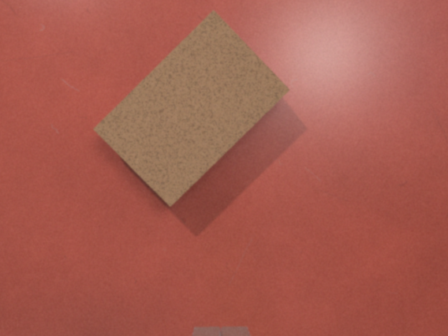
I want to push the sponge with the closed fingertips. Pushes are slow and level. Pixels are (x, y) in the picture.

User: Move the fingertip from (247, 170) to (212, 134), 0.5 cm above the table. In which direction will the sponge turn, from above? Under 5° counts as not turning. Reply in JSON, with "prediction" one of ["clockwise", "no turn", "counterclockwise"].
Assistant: {"prediction": "no turn"}
